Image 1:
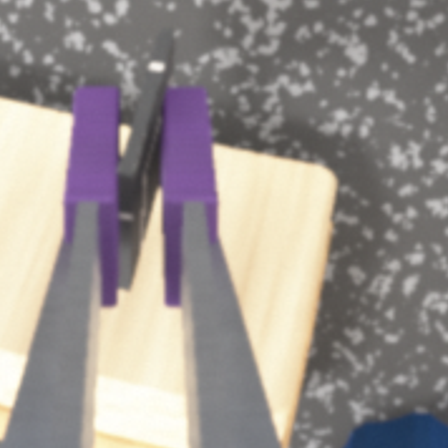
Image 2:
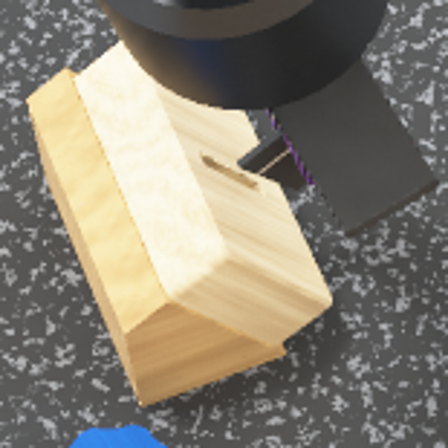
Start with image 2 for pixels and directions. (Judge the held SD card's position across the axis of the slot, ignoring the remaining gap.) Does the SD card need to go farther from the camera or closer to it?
Farther from the camera, by 1.8 mm.
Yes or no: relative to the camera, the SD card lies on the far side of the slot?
No
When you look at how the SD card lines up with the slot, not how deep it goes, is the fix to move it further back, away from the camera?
Yes
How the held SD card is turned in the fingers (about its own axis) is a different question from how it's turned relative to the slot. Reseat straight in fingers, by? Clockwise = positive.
-13.5°
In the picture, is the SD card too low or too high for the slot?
It's too low in the picture.
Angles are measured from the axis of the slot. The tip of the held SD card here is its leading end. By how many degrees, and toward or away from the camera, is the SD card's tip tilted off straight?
4.1 degrees, away from the camera.
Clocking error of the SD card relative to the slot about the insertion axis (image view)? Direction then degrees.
CCW 1.8 deg
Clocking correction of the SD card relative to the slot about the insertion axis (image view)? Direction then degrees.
CW 1.8 deg
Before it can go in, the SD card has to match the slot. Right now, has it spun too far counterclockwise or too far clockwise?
counterclockwise
